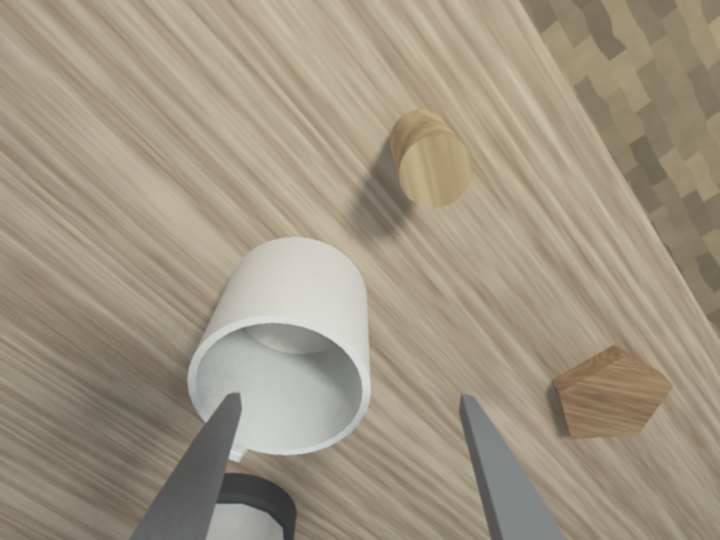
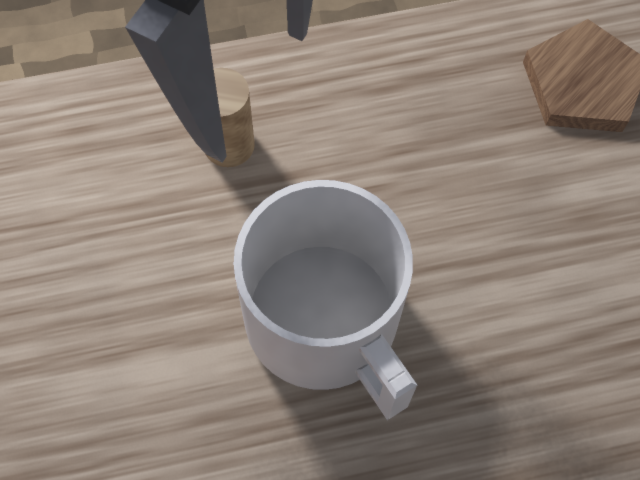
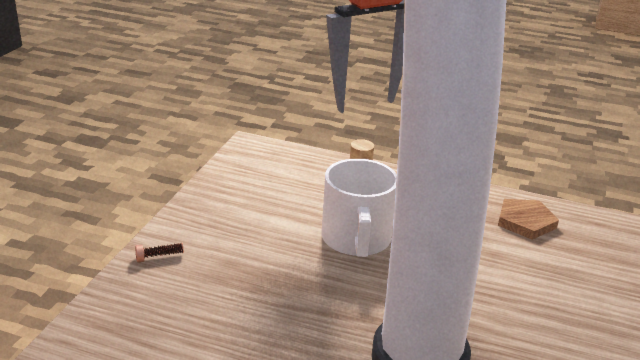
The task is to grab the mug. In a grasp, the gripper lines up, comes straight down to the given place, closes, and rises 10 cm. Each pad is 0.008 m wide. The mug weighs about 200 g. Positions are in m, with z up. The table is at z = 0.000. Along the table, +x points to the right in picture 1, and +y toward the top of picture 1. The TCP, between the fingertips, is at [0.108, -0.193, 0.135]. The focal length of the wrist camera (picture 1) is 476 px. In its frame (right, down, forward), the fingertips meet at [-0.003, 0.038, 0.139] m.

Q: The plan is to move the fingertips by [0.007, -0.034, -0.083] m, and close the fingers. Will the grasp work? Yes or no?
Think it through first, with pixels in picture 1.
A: Open fingertips: [301, 331] and [434, 332]
Their height above the table: 0.052 m
Way in: clear.
The fingers overlap it by 0.025 m from their tips.
Width at the pads: 0.006 m
Once gripped, the pads press on it about 5° from head-on.
Weight: about 200 g
Center of mass: [287, 339], 0.044 m horizontally from the middle of where it's gripped
The pads can hold that.
Answer: Yes
